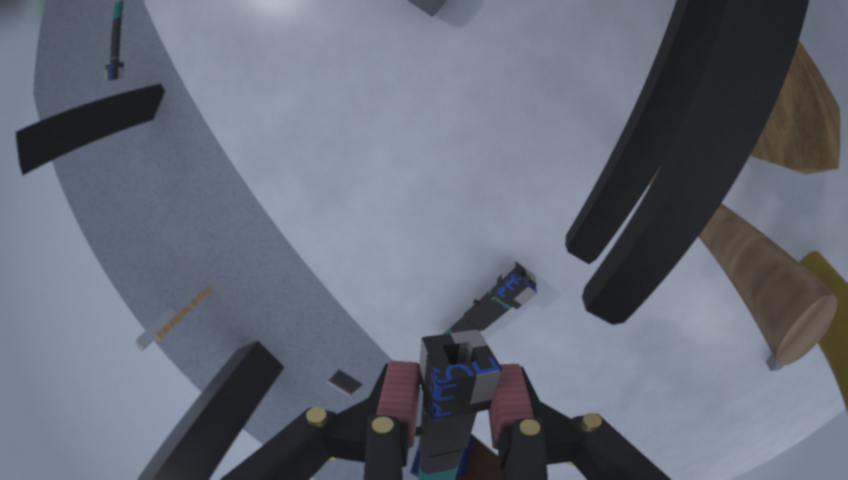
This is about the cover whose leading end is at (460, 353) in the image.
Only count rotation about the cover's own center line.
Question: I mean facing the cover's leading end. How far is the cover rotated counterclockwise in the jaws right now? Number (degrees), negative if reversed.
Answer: 18
